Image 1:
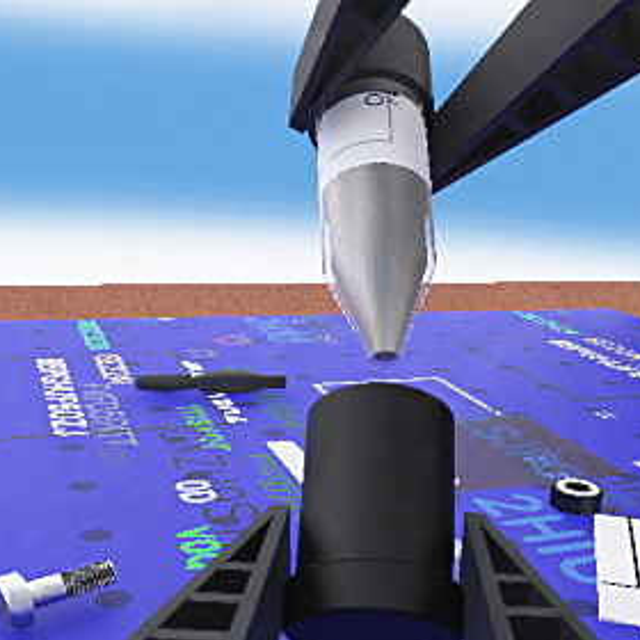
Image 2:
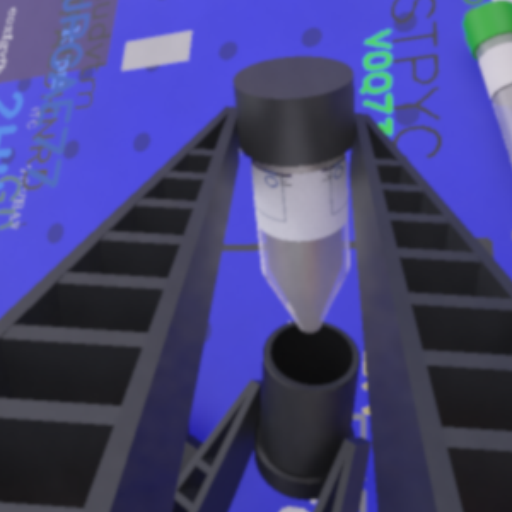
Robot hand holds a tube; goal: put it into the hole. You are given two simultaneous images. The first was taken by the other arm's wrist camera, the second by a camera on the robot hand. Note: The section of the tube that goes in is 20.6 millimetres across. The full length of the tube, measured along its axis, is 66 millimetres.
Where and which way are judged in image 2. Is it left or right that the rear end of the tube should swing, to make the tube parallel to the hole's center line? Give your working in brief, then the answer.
Tip at [309, 324]
50 mm back along its center line: [297, 144]
If it were straight, that would be at [323, 144]
The difference has a component of 25.6 px left
At about 4.68 px/mm, that's 25.6 / 4.68 = 5.5 mm
Its rear end leans asin(5.5 / 50) = 6° that way, so its tip points right
=> right

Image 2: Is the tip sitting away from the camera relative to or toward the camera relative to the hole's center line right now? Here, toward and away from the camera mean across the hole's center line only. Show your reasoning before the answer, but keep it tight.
Image 2: tip at [309, 324], hole at [311, 352]
Image 1: tip at [384, 359], hole at [381, 421]
Let g be the gap along the axis, d the offset away from image 2's camera, and s the offset to the right in image 2
s ≈ -1.0 mm
In image 2 it looks 6.4 mm out along the axis: 0.71 g + 0.7 d = 6.4
In image 1 it looks 10.7 mm out along the axis: 0.86 g - 0.43 d - 0.26 s = 10.7
Solving: g = 11.1 mm, d = -2.1 mm
=> toward
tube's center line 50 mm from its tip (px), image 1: [370, 128]
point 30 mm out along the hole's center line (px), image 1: [387, 279]
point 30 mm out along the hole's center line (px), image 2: [319, 257]
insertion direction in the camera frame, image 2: [-0.04, 0.91, 0.42]
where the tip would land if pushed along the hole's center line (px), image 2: [307, 358]
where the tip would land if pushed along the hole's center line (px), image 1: [382, 414]
